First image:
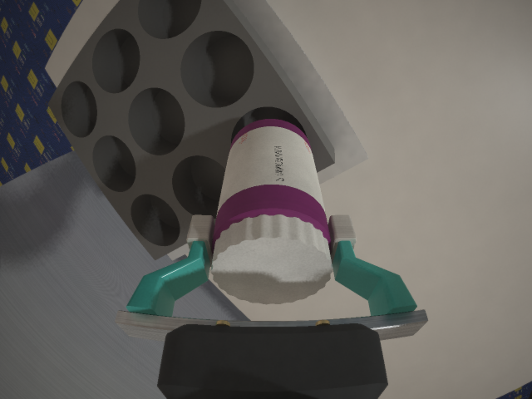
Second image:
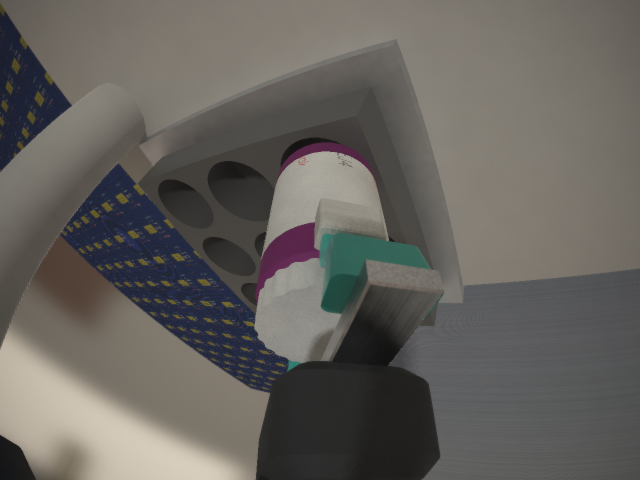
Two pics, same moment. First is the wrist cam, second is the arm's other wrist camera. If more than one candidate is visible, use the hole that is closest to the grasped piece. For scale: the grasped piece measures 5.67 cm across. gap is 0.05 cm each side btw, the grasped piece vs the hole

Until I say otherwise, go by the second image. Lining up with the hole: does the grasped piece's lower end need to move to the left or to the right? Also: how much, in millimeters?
2.8 mm left

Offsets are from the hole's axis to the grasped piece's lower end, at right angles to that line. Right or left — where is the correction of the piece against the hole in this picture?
Left

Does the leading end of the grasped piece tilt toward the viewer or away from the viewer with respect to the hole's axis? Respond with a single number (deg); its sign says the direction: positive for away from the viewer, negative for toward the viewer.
15

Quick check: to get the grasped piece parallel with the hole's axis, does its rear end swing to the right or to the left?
Left

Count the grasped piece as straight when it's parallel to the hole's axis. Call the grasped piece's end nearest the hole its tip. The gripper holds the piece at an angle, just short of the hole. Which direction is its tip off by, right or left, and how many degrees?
Left, 13 degrees

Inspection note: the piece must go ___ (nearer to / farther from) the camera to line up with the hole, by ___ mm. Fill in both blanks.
Farther from, 4.0 mm

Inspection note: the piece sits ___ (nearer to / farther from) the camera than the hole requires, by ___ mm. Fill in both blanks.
Nearer to, 4.0 mm

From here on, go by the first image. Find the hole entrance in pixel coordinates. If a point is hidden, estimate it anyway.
(268, 146)

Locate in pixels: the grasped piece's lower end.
(270, 154)

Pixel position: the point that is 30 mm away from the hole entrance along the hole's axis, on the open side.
(258, 157)

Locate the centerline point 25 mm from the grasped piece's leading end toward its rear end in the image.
(270, 175)

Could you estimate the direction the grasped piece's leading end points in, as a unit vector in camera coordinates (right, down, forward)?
[0.00, -0.67, 0.75]

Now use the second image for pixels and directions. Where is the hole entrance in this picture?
(324, 177)

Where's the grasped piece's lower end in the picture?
(326, 185)

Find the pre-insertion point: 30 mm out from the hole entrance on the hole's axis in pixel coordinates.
(307, 211)

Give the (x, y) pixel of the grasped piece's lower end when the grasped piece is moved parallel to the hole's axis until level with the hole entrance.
(330, 175)

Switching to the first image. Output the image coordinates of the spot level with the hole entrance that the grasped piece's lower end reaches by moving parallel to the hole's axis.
(273, 150)
